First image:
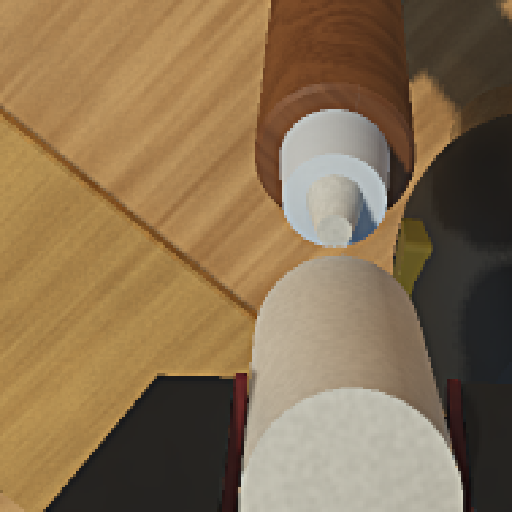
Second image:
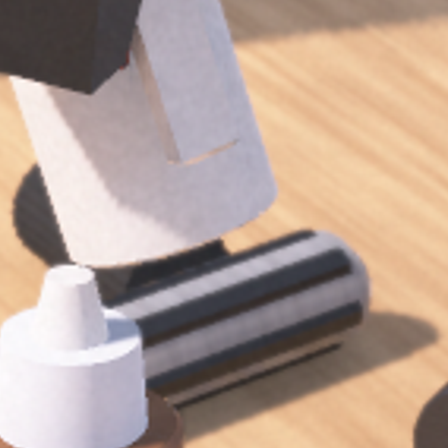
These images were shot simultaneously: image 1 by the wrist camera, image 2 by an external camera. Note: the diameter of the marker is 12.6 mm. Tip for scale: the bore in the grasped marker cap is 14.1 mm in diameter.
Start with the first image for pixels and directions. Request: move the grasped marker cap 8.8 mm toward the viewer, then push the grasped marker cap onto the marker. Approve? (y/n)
No. Tilt the grasped marker cap's tail end 20° away from the viewer, pivoting on its leading end. Then make that move, and push it straight on.
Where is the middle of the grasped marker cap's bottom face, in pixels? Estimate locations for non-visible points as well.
(337, 342)
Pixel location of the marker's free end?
(334, 231)
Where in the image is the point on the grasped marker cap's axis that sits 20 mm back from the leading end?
(345, 429)
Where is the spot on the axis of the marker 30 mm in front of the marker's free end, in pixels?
(332, 463)
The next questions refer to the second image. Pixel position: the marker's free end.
(69, 275)
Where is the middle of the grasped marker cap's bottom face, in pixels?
(175, 226)
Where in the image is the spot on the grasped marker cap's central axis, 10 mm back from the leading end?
(136, 106)
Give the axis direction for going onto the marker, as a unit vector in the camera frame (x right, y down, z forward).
[-0.01, 0.88, 0.47]
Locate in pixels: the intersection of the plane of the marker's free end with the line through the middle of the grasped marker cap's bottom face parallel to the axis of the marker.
(174, 291)
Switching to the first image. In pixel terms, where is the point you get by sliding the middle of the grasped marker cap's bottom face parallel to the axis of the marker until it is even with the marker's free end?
(337, 304)
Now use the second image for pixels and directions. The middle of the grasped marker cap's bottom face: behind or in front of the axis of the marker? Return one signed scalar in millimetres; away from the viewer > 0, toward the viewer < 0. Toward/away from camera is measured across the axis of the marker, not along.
-2.9
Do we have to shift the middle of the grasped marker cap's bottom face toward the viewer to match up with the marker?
no
